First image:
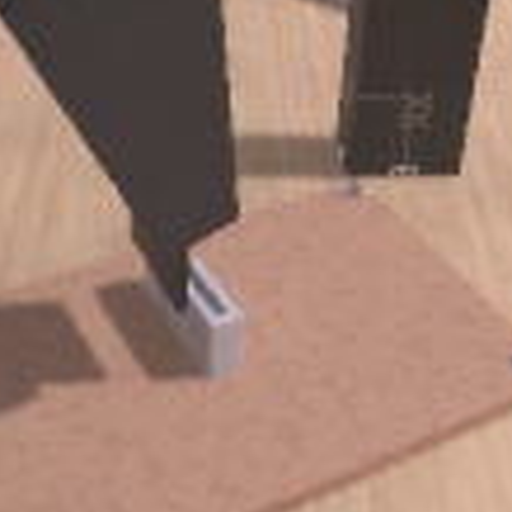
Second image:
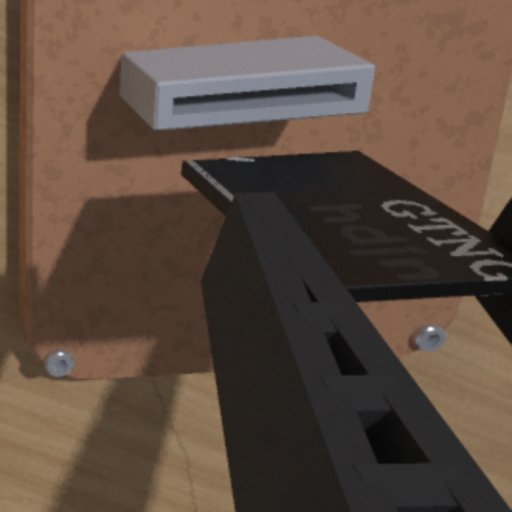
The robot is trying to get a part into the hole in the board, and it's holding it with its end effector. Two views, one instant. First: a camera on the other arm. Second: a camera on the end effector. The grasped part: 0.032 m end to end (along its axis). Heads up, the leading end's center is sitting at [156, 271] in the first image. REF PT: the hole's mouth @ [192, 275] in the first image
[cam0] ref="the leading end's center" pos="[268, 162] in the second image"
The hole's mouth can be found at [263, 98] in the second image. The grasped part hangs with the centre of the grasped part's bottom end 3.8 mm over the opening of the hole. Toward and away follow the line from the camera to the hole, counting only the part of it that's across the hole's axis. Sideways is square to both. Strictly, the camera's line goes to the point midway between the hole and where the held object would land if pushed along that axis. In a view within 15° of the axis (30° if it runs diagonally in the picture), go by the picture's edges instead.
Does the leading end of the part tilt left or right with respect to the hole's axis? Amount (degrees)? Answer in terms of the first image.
1 degree left

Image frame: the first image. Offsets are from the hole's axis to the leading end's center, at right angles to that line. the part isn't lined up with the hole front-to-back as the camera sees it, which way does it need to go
back, away from the camera

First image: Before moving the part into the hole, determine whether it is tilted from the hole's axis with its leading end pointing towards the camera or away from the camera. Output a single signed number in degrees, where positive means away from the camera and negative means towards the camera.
2

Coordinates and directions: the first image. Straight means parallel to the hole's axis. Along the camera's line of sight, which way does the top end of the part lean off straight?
Toward the camera

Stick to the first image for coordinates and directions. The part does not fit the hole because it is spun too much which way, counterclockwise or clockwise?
clockwise

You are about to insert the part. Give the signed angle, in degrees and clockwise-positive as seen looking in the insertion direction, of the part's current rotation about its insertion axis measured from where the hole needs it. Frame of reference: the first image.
+3°
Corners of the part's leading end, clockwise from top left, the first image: [128, 234], [138, 232], [187, 310], [176, 313]
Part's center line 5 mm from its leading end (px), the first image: [157, 251]
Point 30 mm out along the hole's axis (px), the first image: [195, 151]
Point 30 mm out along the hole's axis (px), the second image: [406, 199]
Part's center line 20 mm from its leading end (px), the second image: [363, 233]
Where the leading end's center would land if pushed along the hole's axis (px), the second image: [254, 150]
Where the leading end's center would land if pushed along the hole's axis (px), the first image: [156, 285]

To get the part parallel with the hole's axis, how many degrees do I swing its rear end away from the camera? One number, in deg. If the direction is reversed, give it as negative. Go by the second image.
-2

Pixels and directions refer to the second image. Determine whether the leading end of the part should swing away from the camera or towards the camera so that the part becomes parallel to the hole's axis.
Away

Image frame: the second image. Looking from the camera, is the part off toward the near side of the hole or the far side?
Far side

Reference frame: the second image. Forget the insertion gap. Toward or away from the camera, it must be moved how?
Toward the camera
